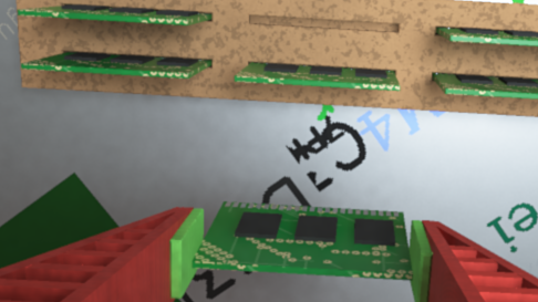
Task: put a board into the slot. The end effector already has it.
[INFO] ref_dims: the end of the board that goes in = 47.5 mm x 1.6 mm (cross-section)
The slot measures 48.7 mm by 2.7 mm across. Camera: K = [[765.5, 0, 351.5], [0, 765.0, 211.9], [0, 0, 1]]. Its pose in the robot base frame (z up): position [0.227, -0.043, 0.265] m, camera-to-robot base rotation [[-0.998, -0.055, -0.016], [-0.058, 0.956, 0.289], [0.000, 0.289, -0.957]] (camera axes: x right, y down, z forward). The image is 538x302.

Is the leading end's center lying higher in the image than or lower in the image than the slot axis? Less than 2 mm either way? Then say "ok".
lower

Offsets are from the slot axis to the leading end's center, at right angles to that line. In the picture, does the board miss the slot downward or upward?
It misses downward in the picture.

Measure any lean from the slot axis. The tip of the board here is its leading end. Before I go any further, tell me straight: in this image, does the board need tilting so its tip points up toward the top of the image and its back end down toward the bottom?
No

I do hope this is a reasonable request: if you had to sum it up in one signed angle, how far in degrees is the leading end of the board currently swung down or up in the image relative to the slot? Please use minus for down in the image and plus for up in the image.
+3°

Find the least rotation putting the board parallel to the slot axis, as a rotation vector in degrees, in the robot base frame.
[3, -1, 0]

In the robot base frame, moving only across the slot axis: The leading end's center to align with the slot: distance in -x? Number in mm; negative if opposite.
-1.5

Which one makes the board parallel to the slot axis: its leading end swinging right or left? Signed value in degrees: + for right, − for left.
-1

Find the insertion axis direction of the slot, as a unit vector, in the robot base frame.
[0.00, 0.00, -1.00]

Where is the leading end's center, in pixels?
(313, 209)

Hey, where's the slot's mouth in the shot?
(324, 23)

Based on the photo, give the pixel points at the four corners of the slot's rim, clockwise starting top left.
(248, 15), (399, 24), (398, 32), (248, 23)

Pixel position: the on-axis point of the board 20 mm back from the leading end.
(308, 236)

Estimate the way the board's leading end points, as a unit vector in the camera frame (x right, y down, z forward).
[0.01, -0.33, 0.94]

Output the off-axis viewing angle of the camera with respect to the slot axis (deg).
4

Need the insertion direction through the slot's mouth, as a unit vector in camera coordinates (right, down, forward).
[0.00, -0.29, 0.96]

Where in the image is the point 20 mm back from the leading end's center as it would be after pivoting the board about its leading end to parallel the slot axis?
(309, 233)

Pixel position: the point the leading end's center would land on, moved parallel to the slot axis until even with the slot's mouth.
(322, 158)
